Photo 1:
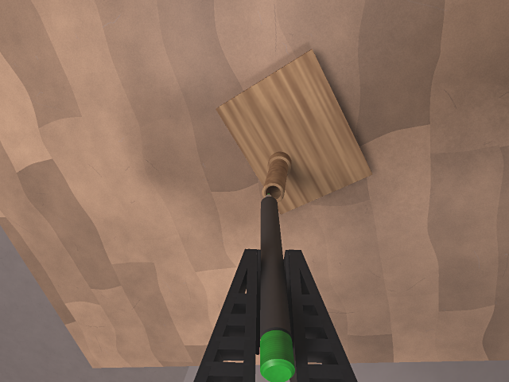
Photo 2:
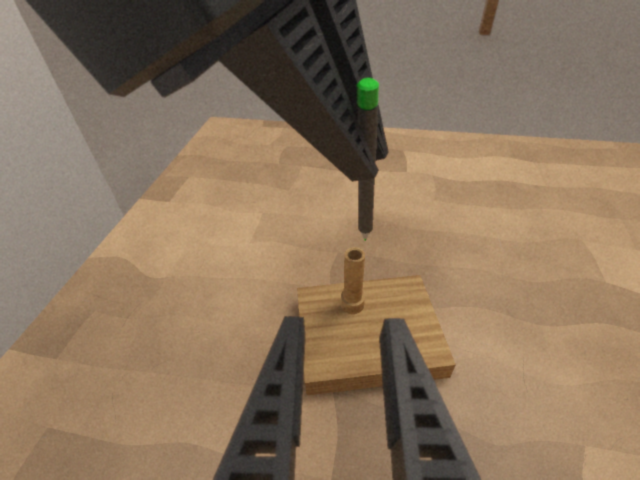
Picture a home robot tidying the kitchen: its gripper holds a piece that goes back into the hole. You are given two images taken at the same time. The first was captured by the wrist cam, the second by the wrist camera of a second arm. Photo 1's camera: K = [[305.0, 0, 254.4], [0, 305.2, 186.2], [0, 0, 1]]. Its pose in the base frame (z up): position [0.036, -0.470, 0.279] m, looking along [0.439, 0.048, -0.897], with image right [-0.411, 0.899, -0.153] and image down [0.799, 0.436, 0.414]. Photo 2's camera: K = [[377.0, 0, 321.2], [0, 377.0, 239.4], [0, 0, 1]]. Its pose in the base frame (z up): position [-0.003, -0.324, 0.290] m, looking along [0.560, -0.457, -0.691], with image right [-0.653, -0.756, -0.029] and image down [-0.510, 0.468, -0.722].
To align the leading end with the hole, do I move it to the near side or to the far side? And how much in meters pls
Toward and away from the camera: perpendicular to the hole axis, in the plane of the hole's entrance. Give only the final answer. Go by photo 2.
far side, 0.0006 m
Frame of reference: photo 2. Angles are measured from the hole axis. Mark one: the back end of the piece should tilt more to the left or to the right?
right
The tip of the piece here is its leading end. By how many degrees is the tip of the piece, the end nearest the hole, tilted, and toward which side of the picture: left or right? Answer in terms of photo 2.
2° to the right
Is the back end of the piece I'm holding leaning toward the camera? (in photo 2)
Yes.
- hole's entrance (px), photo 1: (273, 193)
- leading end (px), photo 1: (268, 194)
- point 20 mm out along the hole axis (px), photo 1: (269, 209)
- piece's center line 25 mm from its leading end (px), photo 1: (269, 216)
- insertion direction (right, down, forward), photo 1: [0.15, -0.41, 0.90]
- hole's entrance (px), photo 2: (354, 254)
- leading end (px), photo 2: (365, 240)
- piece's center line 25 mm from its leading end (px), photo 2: (365, 213)
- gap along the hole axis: 0.0136 m
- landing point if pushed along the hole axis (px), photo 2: (364, 255)
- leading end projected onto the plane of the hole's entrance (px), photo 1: (271, 184)
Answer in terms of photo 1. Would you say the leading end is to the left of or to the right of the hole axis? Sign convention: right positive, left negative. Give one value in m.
-0.0024
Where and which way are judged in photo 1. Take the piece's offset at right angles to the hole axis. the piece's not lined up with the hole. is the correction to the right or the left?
to the right
